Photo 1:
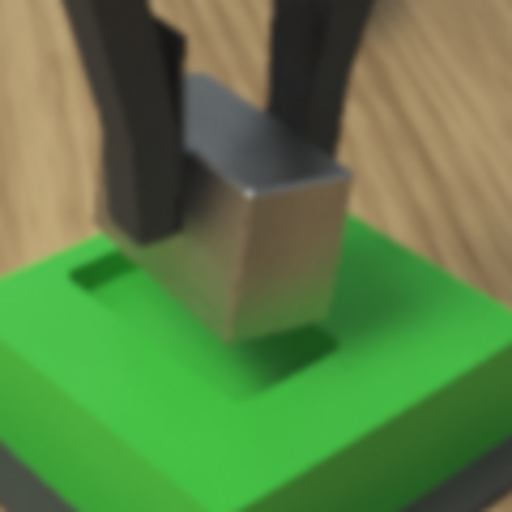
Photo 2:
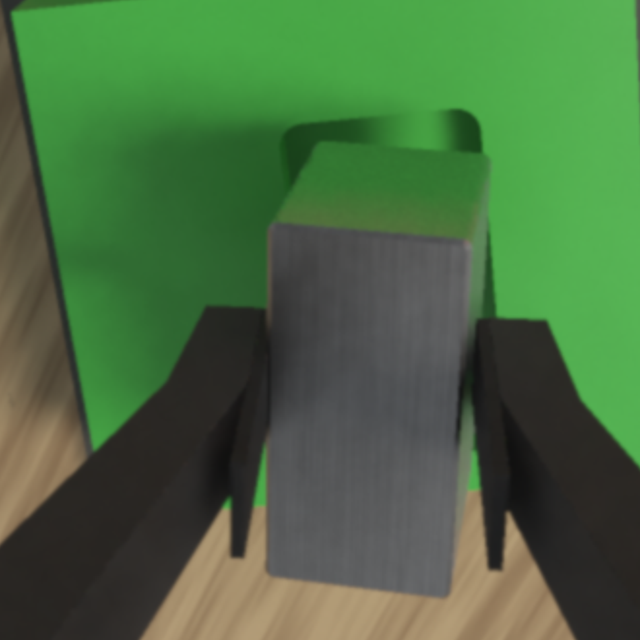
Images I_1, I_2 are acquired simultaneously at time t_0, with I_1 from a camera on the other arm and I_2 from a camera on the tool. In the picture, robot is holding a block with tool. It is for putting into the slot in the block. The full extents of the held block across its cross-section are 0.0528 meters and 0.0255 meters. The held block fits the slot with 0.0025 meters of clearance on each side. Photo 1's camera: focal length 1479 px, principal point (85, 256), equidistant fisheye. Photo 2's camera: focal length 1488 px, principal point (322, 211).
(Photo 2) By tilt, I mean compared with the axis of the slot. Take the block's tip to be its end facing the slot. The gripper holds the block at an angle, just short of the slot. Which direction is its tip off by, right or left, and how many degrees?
Right, 7 degrees
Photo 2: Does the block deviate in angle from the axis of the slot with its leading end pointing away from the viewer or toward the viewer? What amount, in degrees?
Toward, 2 degrees
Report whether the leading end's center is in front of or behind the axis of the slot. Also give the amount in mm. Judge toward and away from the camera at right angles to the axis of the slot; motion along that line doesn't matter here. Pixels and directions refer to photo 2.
In front, 1 mm
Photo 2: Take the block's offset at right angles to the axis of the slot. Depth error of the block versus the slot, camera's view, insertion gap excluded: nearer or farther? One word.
nearer
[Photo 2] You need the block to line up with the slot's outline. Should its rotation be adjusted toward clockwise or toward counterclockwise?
It should be adjusted toward counterclockwise.
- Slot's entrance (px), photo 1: (200, 308)
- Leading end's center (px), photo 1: (205, 270)
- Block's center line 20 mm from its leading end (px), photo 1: (217, 185)
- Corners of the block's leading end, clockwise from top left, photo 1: (93, 225), (186, 207), (325, 319), (227, 345)
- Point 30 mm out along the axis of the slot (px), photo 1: (204, 189)
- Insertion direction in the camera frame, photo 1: [0.02, 0.82, 0.57]
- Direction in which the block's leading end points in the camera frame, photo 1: [-0.08, 0.87, 0.49]
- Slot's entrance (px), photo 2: (396, 292)
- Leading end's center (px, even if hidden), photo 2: (396, 312)
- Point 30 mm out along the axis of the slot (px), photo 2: (395, 378)
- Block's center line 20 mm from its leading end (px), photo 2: (376, 374)
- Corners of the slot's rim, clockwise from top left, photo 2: (276, 125), (479, 106), (508, 448), (320, 463)
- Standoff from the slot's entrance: 11 mm
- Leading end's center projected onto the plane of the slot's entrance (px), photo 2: (396, 284)
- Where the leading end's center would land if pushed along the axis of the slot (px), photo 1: (203, 312)
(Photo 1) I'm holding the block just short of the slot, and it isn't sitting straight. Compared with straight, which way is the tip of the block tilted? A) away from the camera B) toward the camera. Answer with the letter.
B
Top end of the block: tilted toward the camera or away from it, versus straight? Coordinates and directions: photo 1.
Away
